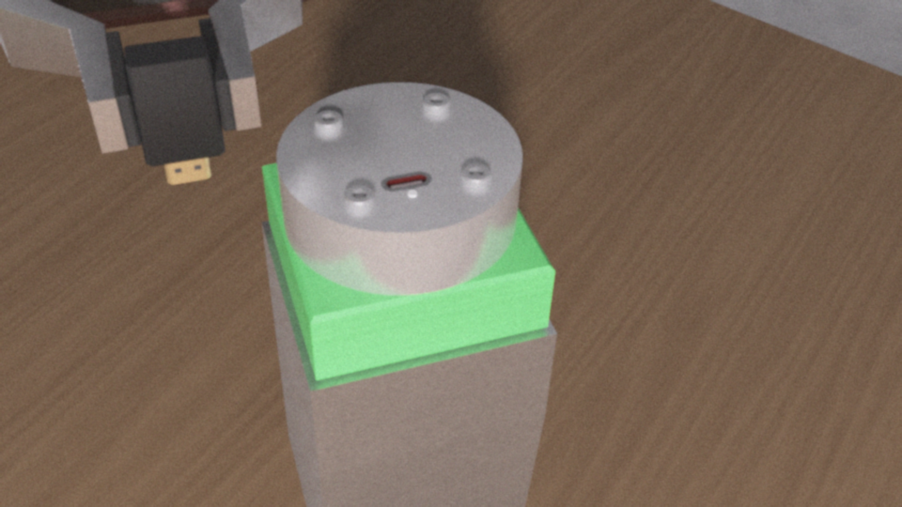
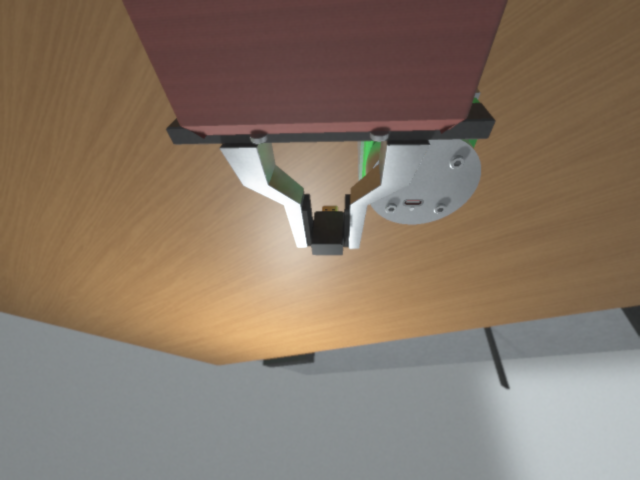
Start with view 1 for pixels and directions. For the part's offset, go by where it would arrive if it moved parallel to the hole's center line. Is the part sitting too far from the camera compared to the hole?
No
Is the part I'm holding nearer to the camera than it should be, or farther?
It's nearer than it should be.
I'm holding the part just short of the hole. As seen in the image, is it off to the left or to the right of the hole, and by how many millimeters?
To the left, 42.5 mm
